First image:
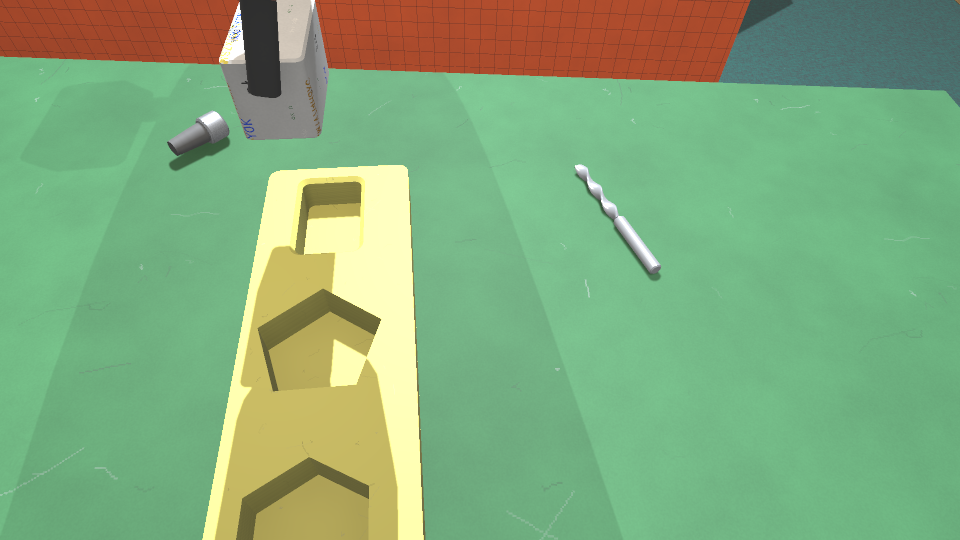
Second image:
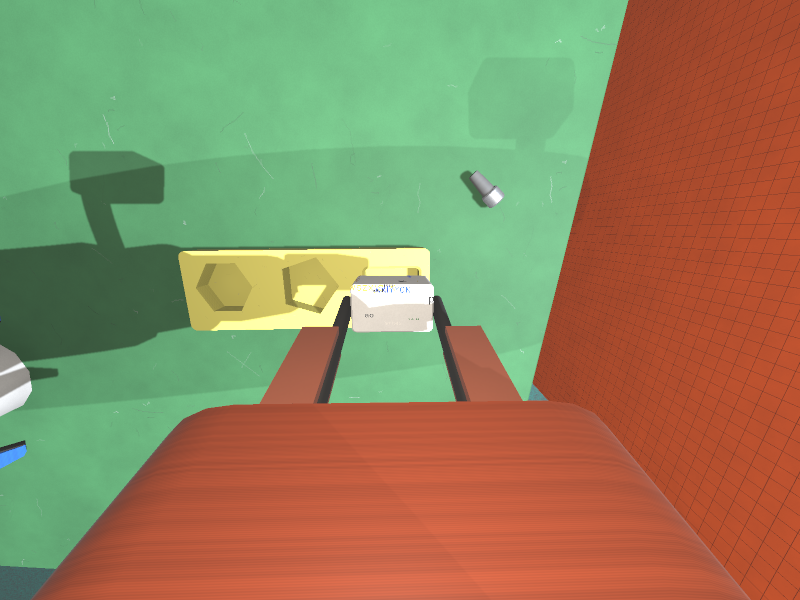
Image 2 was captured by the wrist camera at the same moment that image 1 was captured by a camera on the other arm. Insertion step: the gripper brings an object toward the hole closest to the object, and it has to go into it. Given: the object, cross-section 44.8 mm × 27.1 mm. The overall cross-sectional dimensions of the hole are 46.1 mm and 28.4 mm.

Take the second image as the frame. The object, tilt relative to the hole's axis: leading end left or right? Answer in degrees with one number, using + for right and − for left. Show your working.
Leading end at x=392, y=295
30 mm back along its center line: x=392, y=308
If it were straight, that would be at x=392, y=308
The difference has a component of 0.0 px right
At about 1.83 px/mm, that's 0.0 / 1.83 = 0.0 mm
Its back end leans asin(0.0 / 30) = 0° that way
=> 0
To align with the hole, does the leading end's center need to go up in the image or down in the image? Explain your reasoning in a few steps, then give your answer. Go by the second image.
Leading end at x=392, y=295, hole at x=392, y=285
Gap along the axis ≈ 59.6 mm
Pushed straight in, it lands at x=392, y=280
Its miss has a component of 5.1 px up in the image
Scale that way ≈ 1.16 px/mm
Offset = 5.1 / 1.16 = 4.4 mm
=> down
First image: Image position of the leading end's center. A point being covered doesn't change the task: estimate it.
x=290, y=104
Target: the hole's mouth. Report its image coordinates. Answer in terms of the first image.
x=329, y=212
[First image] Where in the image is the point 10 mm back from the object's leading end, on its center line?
x=284, y=81
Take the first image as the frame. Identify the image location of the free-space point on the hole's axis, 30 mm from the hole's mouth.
x=316, y=163
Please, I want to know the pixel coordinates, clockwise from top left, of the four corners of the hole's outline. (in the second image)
x=364, y=268, x=419, y=268, x=419, y=301, x=365, y=301
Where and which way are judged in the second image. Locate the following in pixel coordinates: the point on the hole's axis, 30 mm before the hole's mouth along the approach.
x=392, y=292
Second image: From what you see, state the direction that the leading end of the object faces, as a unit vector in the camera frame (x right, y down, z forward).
[-0.03, -0.24, 0.97]
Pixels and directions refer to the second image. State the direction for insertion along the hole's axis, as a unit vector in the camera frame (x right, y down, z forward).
[-0.03, -0.24, 0.97]
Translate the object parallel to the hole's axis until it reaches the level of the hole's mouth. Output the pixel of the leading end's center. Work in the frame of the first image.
x=319, y=213
